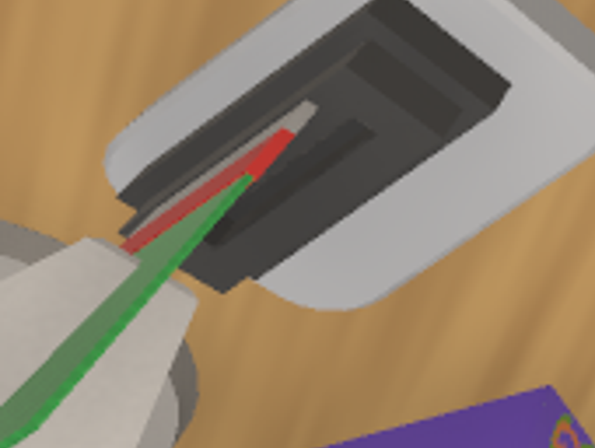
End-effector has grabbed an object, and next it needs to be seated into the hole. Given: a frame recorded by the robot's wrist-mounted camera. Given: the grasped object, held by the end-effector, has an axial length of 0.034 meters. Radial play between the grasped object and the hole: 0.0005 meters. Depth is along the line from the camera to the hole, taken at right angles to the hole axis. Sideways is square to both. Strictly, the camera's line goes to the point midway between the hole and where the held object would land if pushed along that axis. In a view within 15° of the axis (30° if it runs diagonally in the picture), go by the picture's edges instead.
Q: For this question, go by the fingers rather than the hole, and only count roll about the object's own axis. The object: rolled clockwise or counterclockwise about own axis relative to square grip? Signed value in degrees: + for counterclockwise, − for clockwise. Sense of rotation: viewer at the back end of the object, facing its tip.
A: 0

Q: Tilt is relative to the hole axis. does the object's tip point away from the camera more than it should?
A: no

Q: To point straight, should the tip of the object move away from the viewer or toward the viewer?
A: away

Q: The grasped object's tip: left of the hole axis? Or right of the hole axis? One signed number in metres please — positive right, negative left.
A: -0.0041

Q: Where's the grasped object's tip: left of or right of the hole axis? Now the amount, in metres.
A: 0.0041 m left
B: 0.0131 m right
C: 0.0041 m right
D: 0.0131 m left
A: A

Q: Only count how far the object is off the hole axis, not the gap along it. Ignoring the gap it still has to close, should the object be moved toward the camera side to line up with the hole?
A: No
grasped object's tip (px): [234, 160]
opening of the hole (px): [281, 185]
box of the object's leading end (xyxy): [153, 99, 318, 217]
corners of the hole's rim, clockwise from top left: [190, 236], [352, 119], [373, 134], [212, 249]
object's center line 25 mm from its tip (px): [33, 382]
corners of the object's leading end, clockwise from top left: [153, 210], [306, 99], [318, 108], [165, 217]
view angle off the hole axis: 44°
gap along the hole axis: 0.0005 m
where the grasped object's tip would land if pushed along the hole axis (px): [237, 156]
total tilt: 2°
